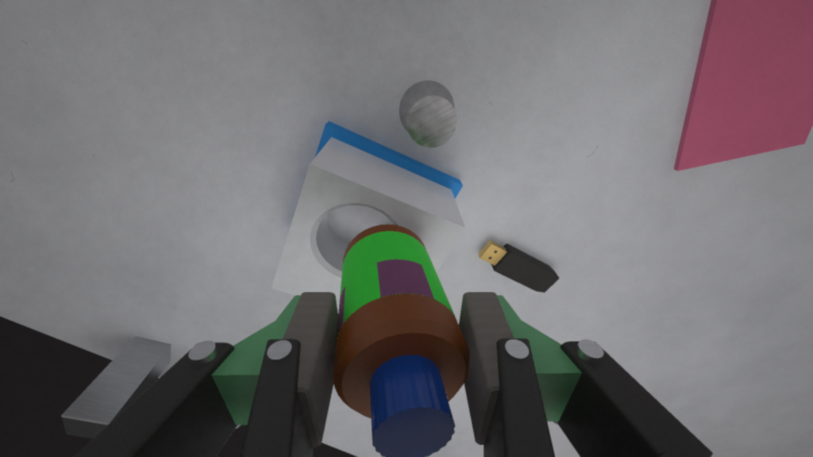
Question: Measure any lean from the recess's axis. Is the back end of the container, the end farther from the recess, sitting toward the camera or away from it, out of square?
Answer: Toward the camera

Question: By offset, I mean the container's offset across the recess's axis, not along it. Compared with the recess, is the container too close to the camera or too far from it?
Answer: Too close

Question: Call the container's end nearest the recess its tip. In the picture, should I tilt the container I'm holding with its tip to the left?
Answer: No

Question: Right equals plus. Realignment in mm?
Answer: -12.1 mm

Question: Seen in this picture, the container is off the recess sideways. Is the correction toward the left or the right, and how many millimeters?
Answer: Toward the left, 12.1 mm

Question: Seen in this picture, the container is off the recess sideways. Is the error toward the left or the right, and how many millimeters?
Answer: Toward the right, 12.1 mm
